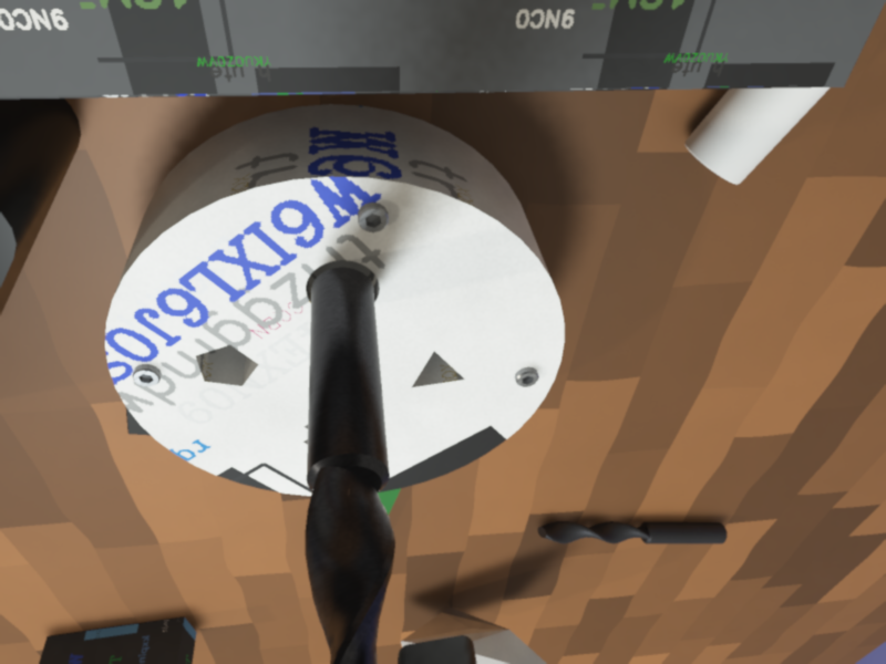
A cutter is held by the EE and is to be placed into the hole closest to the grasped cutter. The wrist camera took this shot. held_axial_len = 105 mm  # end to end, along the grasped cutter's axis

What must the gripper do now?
It's lined up and straight, so guide it straight in.
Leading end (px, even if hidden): [342, 288]
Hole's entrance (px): [342, 289]
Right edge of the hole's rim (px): [379, 288]
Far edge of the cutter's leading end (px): [343, 306]
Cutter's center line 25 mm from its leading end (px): [345, 377]
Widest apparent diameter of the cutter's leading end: 50 px
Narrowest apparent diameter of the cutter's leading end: 38 px
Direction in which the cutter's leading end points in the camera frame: [-0.12, -0.68, 0.72]
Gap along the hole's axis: 0.2 mm
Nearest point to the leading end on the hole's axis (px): [343, 290]
